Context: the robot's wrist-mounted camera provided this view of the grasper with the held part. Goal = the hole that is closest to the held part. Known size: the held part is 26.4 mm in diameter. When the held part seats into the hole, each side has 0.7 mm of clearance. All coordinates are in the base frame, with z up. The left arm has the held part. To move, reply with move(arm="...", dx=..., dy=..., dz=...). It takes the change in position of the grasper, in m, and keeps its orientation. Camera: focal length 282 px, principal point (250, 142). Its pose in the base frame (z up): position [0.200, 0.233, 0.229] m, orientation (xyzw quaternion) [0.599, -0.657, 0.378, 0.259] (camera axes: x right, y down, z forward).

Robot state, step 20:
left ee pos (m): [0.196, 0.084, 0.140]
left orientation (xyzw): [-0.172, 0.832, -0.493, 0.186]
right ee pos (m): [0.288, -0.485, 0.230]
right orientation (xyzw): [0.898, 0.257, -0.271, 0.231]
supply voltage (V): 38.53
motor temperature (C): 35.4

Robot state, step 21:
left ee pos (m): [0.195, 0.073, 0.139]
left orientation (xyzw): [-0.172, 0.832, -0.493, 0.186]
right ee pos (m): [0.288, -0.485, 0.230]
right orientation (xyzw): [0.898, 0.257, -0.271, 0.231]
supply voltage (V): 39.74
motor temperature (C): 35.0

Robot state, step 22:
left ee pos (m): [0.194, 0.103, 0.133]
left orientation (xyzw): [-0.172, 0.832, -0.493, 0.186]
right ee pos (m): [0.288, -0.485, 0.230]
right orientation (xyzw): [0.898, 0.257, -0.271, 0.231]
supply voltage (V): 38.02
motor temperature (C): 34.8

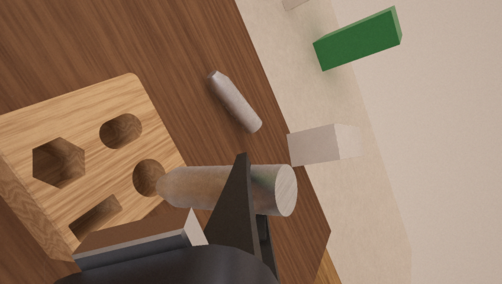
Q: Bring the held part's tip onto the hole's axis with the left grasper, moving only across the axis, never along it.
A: move(arm="left", dx=0.008, dy=-0.001, dz=0.000)
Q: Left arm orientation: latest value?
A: [-0.172, 0.832, -0.493, 0.186]
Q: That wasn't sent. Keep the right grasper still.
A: move(arm="right", dx=0.000, dy=0.000, dz=0.000)
